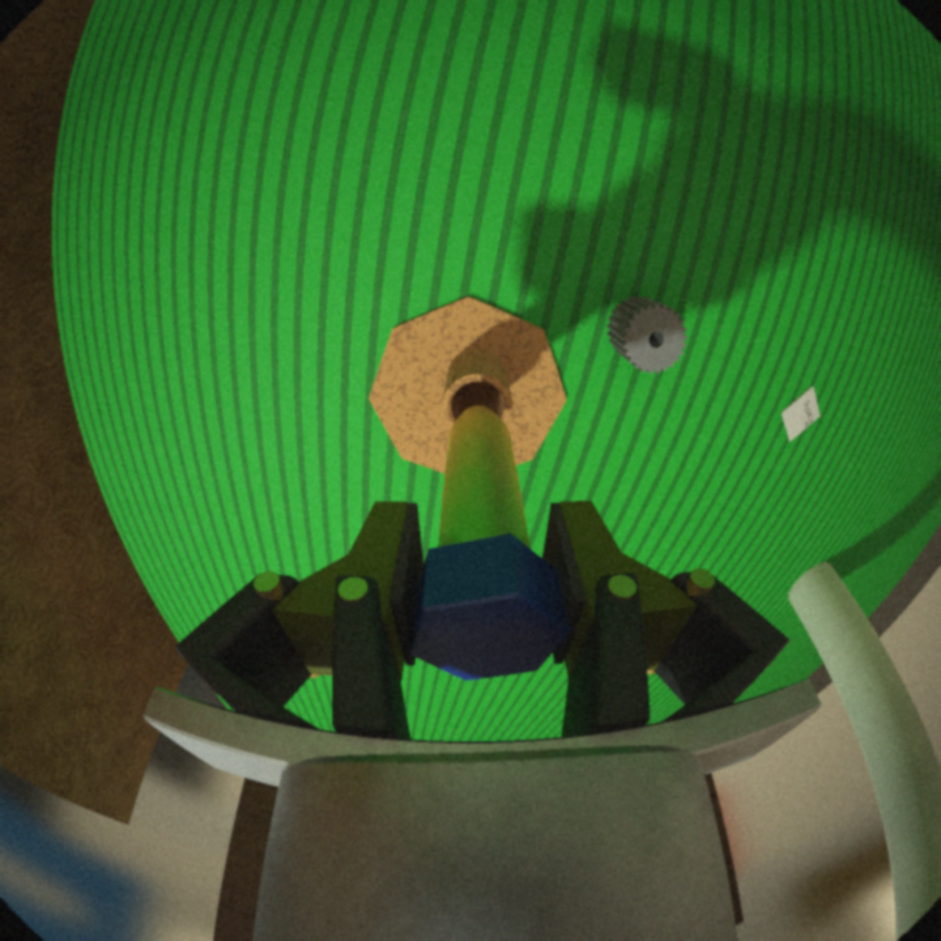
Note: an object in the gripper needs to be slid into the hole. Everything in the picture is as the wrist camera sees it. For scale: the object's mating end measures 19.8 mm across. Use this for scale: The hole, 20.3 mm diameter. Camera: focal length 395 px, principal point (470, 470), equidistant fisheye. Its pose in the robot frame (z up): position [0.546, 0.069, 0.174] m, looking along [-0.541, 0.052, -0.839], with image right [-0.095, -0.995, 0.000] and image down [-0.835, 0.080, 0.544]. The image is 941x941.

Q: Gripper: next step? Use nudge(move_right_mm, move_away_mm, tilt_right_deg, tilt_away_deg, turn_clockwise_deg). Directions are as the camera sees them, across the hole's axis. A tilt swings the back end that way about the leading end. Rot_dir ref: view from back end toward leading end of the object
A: nudge(-0.1, 0.1, 0, 0, 0)

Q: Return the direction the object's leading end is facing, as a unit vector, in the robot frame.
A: [0.00, 0.00, -1.00]

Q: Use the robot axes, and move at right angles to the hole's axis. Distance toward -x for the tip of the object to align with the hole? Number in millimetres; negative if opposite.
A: 0.1

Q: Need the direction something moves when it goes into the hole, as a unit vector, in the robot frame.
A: [0.00, 0.00, -1.00]

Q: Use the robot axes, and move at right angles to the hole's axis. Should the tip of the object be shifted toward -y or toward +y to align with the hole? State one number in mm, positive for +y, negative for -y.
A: 0.1
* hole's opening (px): (477, 407)
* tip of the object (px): (478, 423)
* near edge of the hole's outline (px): (476, 382)
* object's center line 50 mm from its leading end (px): (482, 517)
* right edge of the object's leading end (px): (497, 422)
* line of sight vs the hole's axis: 24 degrees
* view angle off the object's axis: 26 degrees
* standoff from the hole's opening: 13.4 mm
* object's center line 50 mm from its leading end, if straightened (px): (482, 517)
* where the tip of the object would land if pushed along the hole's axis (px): (477, 407)
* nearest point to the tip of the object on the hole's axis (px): (478, 423)
